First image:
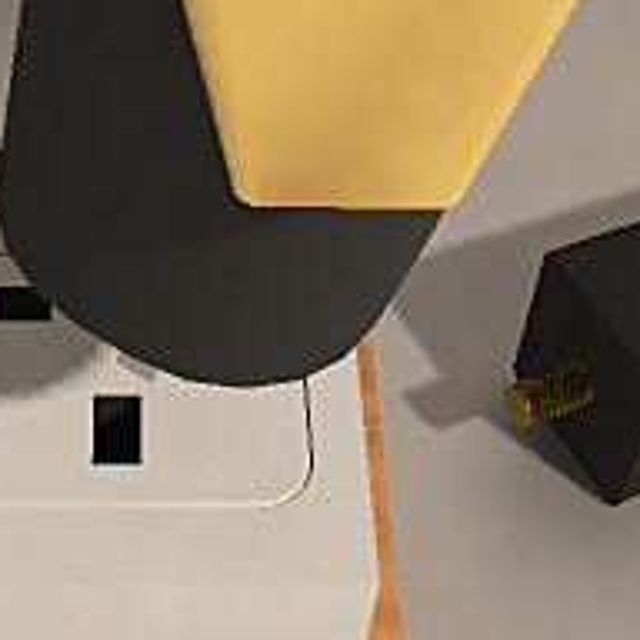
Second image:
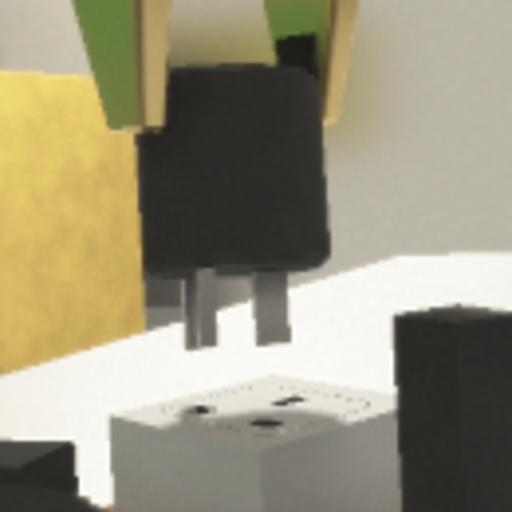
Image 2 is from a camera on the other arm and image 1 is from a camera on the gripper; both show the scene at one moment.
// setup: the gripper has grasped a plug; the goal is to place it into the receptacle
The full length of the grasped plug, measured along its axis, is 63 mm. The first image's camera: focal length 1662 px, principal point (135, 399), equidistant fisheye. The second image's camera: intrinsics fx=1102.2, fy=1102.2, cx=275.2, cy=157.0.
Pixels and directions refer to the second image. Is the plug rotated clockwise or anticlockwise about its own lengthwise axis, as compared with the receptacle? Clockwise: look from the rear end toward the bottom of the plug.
Clockwise
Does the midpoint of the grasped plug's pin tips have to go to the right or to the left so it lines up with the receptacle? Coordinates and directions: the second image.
Right
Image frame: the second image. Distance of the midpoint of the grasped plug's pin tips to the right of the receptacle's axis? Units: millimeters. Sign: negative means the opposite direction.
-4.5
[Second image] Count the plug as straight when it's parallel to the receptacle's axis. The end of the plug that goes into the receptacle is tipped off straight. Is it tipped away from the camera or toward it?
toward
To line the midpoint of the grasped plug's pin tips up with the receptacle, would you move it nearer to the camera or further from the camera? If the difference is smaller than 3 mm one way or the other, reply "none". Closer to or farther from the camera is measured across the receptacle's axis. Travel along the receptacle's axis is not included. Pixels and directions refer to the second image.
Nearer
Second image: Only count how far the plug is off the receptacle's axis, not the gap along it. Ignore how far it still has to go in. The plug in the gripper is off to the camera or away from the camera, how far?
Away from the camera, 5.9 mm.
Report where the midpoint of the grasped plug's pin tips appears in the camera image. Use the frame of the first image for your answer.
(191, 294)
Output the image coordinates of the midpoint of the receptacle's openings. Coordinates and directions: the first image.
(117, 372)
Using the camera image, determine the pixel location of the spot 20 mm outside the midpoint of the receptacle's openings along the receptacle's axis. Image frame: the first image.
(116, 243)
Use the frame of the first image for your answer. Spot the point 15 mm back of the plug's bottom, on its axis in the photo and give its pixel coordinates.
(220, 205)
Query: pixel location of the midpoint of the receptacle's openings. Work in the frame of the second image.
(264, 407)
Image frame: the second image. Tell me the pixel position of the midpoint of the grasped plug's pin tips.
(241, 347)
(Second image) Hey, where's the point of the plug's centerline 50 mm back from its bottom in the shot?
(229, 136)
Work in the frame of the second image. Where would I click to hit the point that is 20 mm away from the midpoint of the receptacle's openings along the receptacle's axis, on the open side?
(259, 319)
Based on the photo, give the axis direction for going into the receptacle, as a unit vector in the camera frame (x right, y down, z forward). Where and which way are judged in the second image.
[0.06, 1.00, 0.00]
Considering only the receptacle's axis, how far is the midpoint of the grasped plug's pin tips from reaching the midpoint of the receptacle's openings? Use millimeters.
12.9 mm
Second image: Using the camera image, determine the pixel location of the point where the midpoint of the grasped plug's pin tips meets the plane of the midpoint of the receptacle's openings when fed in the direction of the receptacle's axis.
(244, 402)
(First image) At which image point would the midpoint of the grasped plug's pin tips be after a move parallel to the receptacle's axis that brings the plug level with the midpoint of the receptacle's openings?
(188, 375)
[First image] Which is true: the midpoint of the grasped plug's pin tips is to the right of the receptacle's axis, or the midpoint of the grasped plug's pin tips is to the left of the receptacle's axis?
Right
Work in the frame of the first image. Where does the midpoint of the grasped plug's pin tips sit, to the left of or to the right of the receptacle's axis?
Right
